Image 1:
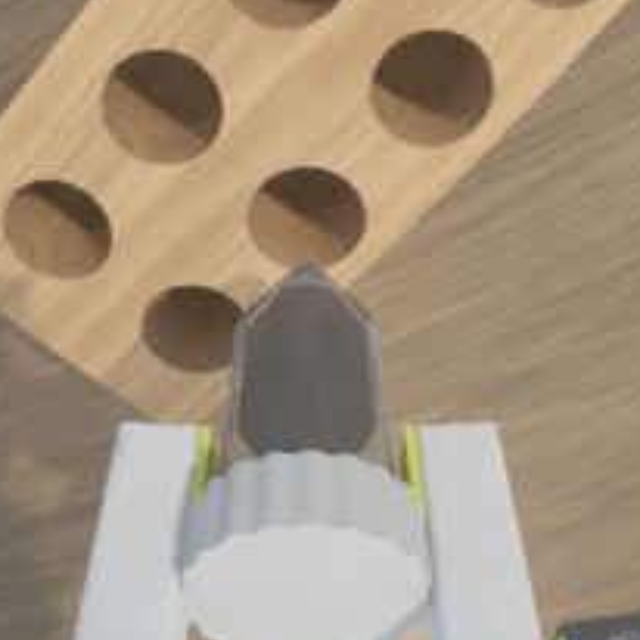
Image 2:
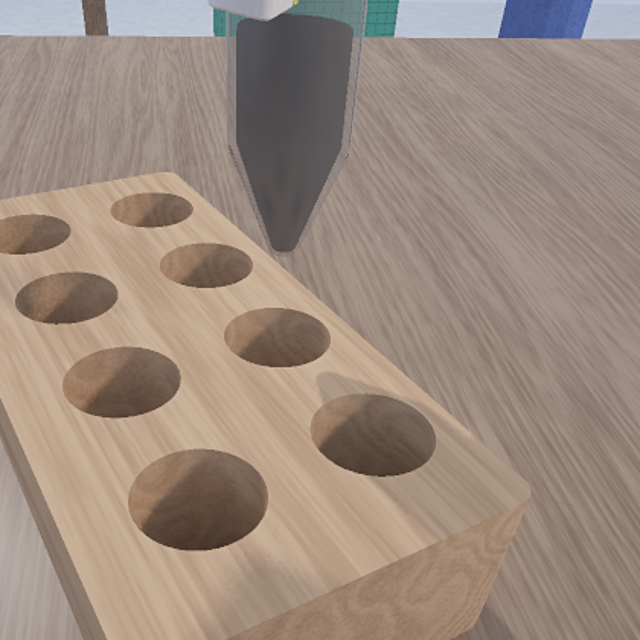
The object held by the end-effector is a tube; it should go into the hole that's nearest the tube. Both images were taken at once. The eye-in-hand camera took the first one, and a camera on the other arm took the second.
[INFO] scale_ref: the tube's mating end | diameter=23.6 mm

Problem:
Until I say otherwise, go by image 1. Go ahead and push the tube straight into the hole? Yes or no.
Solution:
Yes. It's lined up and straight, so push it straight in.
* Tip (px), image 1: (306, 276)
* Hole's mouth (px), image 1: (306, 220)
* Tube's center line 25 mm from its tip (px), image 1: (306, 357)
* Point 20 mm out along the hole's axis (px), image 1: (306, 271)
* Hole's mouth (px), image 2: (277, 335)
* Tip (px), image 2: (283, 250)
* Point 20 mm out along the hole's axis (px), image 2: (281, 256)
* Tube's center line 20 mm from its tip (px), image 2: (288, 153)
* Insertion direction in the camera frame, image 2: [-0.03, 0.73, 0.68]
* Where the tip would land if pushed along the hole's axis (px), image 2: (278, 336)
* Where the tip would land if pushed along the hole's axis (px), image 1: (306, 221)
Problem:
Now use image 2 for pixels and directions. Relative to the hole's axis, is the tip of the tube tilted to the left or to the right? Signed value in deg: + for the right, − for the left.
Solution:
0
